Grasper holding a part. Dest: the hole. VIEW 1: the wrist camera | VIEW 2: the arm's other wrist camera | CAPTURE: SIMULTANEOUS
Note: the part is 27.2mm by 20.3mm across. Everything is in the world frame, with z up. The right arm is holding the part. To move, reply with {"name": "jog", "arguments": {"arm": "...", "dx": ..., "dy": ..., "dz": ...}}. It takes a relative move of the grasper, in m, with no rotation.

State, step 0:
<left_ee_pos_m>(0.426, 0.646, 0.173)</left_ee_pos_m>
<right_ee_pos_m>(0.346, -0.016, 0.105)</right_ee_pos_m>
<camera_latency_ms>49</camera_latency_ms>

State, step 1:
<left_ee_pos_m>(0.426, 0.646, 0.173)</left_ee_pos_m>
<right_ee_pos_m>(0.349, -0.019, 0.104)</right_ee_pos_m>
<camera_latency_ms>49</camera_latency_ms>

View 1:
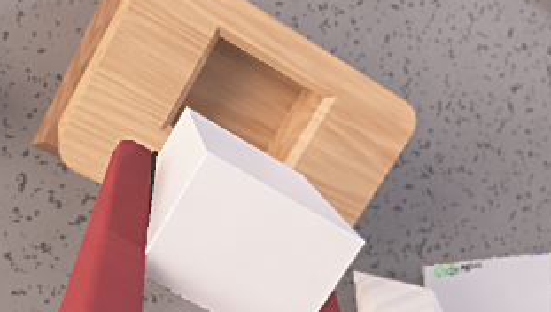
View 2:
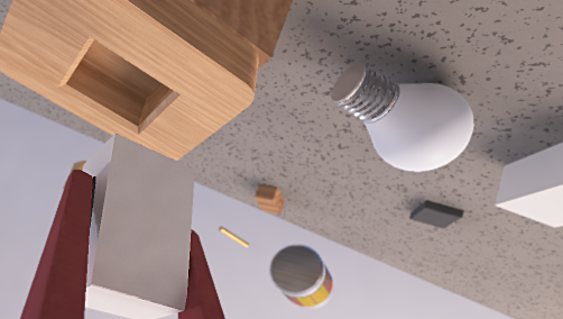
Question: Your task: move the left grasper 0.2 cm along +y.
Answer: {"name": "jog", "arguments": {"arm": "left", "dx": 0.000, "dy": 0.002, "dz": 0.000}}

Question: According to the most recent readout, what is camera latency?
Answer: 49 ms
